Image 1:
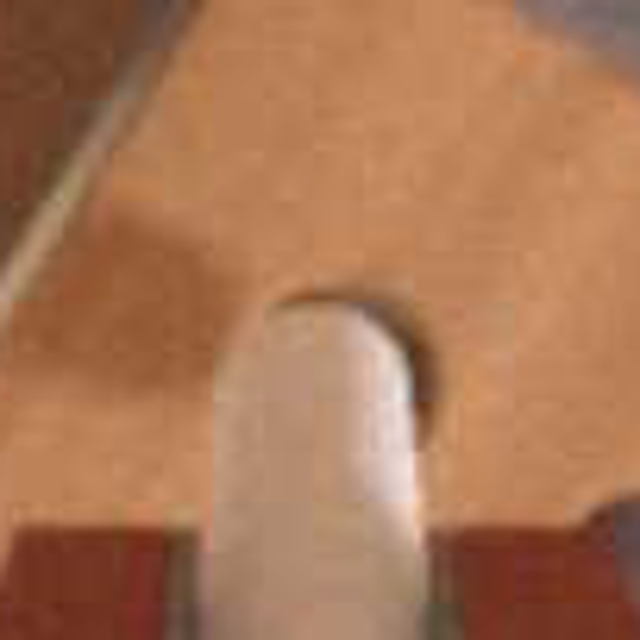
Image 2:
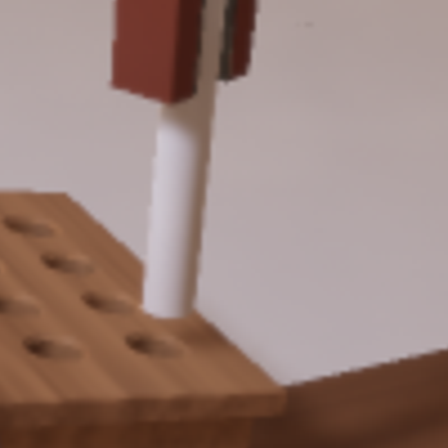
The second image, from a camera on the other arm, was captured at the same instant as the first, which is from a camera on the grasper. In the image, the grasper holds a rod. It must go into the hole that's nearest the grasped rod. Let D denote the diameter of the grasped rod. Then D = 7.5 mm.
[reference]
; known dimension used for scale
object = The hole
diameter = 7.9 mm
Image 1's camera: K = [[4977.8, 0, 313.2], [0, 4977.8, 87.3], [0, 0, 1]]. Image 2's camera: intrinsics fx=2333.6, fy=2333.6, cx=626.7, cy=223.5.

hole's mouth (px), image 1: [330, 384]
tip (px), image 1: [313, 395]
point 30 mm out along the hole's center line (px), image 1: [243, 539]
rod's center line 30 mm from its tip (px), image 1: [313, 593]
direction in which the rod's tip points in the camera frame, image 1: [0.00, -0.16, 0.99]
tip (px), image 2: [168, 307]
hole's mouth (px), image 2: [156, 344]
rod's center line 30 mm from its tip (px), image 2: [186, 113]
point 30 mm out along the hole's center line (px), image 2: [194, 150]
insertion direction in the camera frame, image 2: [-0.23, 0.93, 0.28]
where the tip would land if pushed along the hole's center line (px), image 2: [160, 346]
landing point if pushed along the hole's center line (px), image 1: [329, 368]
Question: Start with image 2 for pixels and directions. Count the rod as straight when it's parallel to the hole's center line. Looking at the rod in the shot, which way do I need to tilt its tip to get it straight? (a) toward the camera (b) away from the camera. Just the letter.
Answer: a
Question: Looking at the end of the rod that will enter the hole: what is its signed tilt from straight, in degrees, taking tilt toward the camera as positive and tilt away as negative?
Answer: -4.2°
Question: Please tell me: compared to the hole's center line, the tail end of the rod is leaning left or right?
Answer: left
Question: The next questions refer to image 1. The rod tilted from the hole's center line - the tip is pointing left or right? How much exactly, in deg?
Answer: left, 6.0 degrees
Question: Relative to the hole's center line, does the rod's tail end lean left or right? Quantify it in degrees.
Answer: right, 6.0 degrees
